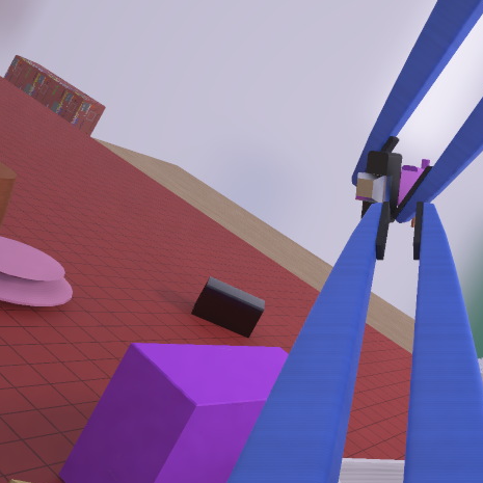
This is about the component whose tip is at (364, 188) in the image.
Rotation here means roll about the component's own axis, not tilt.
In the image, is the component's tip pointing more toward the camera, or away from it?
toward
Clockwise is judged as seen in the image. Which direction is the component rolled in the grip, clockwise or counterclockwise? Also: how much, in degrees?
counterclockwise, 30 degrees
